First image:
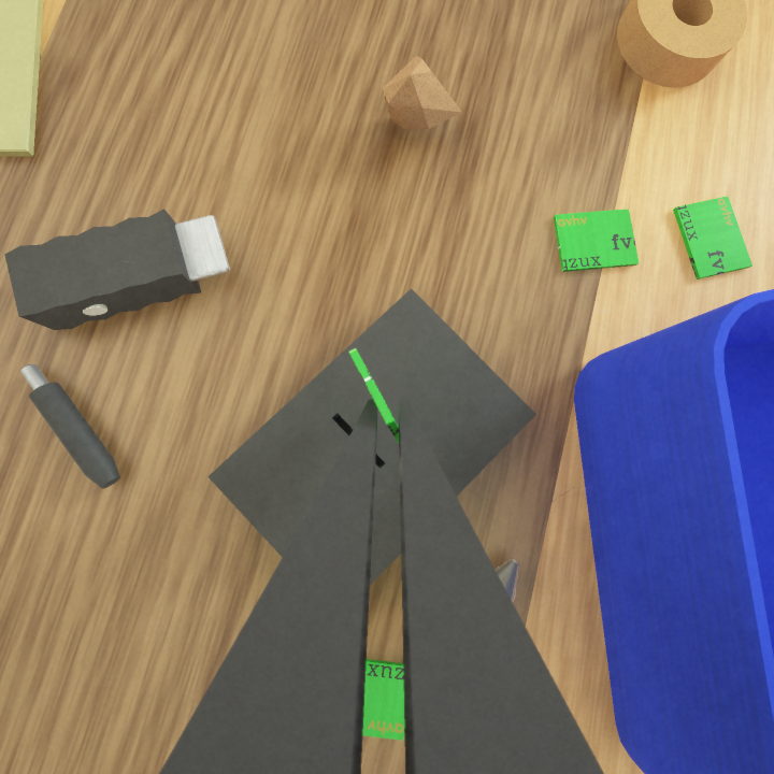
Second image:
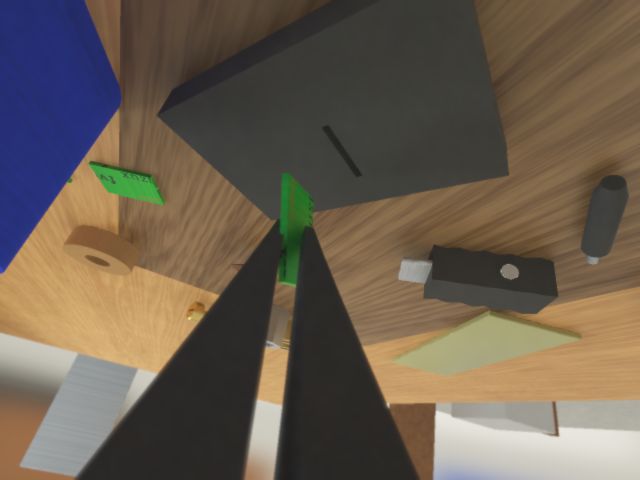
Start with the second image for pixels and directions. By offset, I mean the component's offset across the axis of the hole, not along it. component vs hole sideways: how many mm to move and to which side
11.3 mm, right
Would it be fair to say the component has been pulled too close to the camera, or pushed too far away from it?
pushed
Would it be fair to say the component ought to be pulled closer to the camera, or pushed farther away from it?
pulled
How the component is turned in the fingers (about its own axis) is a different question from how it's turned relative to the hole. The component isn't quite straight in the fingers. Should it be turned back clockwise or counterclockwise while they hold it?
It should be turned back clockwise, 27 degrees.
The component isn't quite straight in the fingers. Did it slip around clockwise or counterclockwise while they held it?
It slipped around counterclockwise, 27 degrees.
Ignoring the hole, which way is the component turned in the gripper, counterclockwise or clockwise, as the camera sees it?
It's turned counterclockwise in the gripper.
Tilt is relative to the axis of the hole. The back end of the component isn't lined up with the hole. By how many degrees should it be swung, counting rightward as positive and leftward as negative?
-13°
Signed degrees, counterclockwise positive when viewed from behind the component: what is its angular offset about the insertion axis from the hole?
-17
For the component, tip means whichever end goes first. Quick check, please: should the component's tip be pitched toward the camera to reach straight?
No
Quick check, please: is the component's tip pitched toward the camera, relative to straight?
Yes
